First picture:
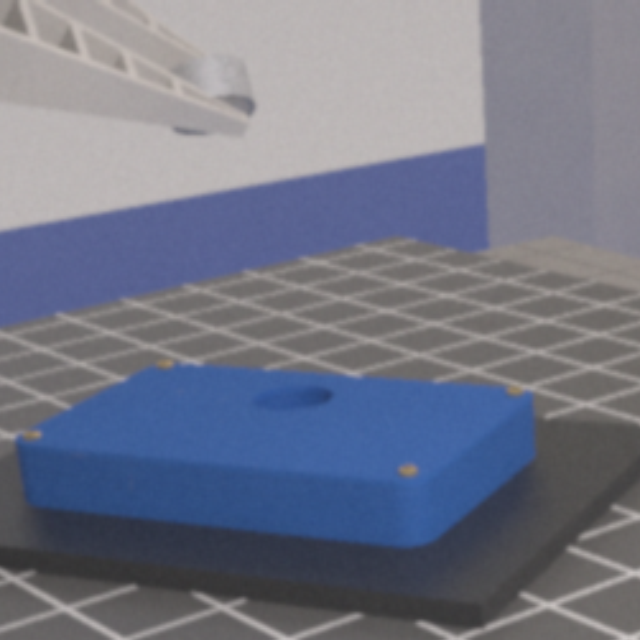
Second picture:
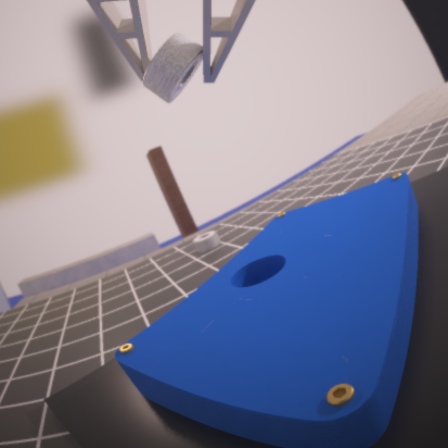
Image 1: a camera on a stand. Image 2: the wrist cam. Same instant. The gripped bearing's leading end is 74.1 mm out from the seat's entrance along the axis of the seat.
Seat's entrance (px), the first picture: x=292, y=397
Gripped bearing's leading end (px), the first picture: x=213, y=115
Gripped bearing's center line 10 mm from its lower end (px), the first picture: x=203, y=76
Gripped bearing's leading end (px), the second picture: x=187, y=76
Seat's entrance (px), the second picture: x=258, y=270
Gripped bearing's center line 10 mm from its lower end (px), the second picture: x=163, y=59
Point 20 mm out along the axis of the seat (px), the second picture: x=237, y=225
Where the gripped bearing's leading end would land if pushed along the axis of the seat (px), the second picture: x=278, y=278
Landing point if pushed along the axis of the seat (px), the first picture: x=246, y=409

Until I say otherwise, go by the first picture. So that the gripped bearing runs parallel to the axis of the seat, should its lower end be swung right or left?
Left

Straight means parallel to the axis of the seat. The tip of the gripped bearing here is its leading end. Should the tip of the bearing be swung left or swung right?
It should be swung left.

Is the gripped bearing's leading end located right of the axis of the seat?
No

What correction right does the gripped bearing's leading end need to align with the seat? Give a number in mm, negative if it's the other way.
12.9

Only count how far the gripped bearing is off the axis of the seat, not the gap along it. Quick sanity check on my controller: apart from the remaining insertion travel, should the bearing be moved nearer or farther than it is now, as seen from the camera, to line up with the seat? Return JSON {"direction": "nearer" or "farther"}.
{"direction": "farther"}

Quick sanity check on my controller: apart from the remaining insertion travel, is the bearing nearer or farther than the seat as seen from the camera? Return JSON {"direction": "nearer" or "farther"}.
{"direction": "nearer"}

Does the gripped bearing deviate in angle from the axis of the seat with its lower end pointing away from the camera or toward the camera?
Toward

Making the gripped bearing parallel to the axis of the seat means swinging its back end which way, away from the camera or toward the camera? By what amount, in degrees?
Toward, 30.3°

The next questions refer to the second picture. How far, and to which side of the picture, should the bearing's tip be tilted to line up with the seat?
31.0° to the left

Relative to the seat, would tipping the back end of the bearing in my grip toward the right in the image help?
Yes
